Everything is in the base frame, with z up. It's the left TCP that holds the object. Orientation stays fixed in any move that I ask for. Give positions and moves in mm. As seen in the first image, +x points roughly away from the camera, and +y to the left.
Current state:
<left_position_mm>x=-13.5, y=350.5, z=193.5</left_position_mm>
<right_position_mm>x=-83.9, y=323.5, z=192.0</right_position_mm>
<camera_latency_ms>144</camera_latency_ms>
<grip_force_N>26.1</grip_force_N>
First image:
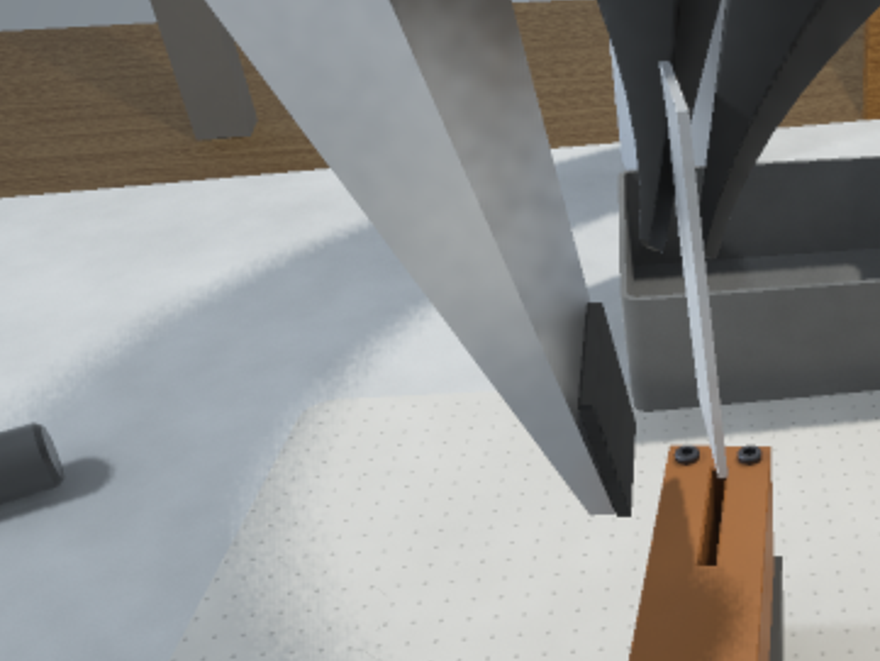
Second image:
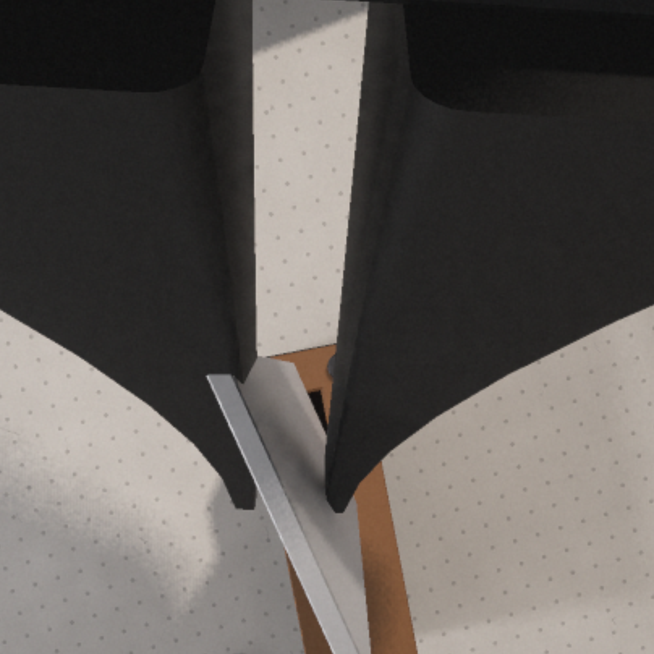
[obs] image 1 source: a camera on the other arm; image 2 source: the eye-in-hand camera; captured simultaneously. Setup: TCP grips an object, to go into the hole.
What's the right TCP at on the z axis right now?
192.0 mm
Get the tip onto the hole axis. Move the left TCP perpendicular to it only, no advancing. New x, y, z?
x=-21.7, y=350.3, z=193.5
